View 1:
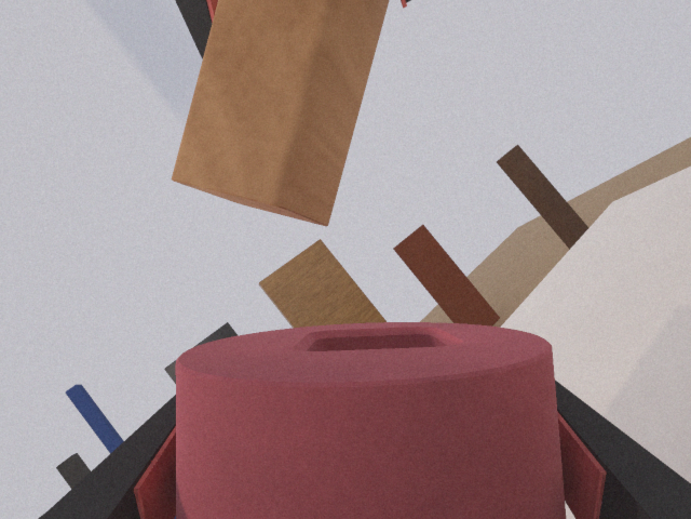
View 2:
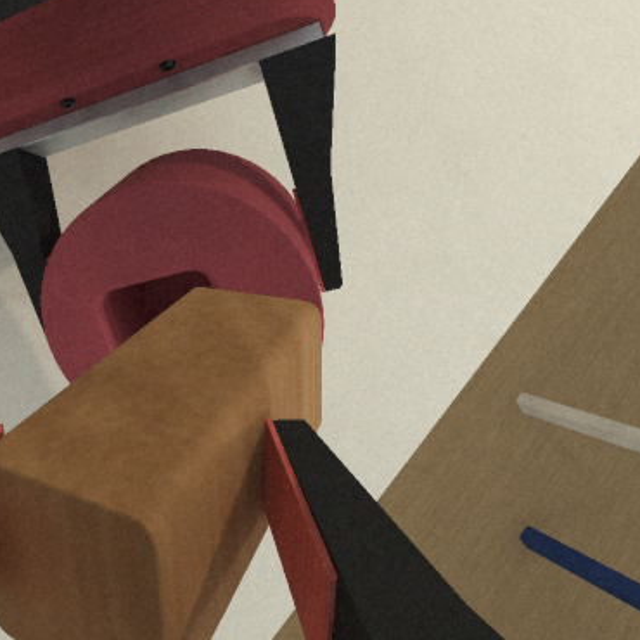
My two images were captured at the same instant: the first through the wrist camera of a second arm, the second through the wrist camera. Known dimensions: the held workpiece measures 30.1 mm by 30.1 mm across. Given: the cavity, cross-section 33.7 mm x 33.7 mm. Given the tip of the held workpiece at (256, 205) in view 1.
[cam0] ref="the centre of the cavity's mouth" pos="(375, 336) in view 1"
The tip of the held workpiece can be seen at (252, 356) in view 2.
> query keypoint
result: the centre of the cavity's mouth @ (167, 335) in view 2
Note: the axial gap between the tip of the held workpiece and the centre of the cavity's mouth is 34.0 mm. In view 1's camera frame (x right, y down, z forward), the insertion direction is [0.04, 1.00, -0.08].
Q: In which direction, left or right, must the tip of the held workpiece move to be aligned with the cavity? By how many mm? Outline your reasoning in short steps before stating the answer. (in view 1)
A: Leading end at (256, 205), cavity at (375, 336)
Gap along the axis ≈ 34.0 mm
Pushed straight in, it lands at (259, 344)
Its miss has a component of 115.7 px left
Scale that way ≈ 4.04 px/mm
Offset = 115.7 / 4.04 = 28.6 mm
Answer: right, 28.6 mm
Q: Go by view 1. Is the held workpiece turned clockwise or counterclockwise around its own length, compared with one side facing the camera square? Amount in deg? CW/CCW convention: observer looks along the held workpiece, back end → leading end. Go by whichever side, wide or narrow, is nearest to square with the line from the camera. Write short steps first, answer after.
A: Across its leading end, its midline runs from (207, 193) to (310, 219)
Square to the camera, that would run from (193, 187) to (314, 222)
So it's rolled about 32° clockwise
Answer: clockwise, 32°
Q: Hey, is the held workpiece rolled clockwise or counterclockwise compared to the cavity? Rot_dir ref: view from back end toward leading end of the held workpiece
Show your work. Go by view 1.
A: Across its leading end, its midline runs from (207, 193) to (310, 219)
Matched to the cavity, that would run from (199, 190) to (314, 221)
So it's rolled about 15° clockwise
Answer: clockwise
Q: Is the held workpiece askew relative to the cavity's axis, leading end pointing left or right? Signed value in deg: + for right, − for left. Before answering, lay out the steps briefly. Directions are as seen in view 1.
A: Leading end at (256, 205)
50 mm back along its center line: (309, 10)
If it were straight, that would be at (252, 16)
The difference has a component of 58.3 px right
At about 3.99 px/mm, that's 58.3 / 3.99 = 14.6 mm
Its back end leans asin(14.6 / 50) = 17° that way, so its leading end points left
Answer: -17
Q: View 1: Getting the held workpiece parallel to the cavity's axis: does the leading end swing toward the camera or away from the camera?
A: toward
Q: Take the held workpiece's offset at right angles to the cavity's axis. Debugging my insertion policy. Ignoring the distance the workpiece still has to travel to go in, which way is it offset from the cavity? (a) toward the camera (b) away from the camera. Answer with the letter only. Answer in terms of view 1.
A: a
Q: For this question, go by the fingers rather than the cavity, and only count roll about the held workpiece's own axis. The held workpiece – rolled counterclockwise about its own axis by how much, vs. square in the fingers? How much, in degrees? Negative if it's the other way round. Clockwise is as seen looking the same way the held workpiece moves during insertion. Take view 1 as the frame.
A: +4
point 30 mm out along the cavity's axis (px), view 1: (370, 220)
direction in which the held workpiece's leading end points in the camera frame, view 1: [-0.26, 0.96, 0.02]
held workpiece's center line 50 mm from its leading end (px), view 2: (137, 495)
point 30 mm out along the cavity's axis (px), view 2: (146, 389)
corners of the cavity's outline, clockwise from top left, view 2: (95, 296), (204, 268), (240, 375), (133, 395)
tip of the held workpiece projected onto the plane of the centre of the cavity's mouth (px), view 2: (257, 297)
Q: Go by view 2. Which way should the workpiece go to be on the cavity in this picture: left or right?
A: left
